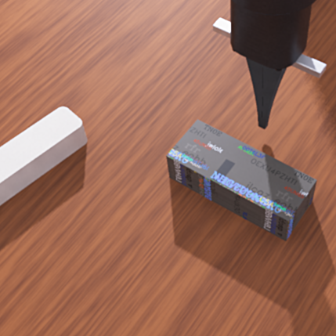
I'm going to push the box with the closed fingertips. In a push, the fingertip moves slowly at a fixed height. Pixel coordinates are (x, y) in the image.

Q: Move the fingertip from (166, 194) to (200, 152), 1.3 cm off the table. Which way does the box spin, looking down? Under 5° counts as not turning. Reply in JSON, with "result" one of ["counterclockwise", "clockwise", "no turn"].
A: {"result": "clockwise"}
